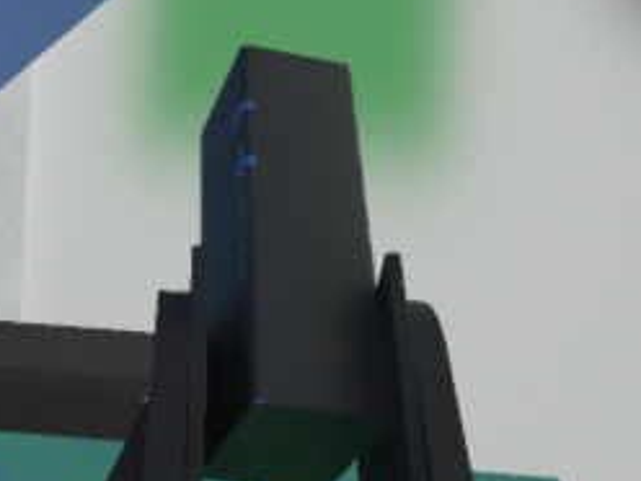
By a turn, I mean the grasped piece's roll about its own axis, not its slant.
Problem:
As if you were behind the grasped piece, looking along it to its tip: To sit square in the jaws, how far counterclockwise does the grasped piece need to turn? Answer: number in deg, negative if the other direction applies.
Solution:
14
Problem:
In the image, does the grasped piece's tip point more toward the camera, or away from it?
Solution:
Away
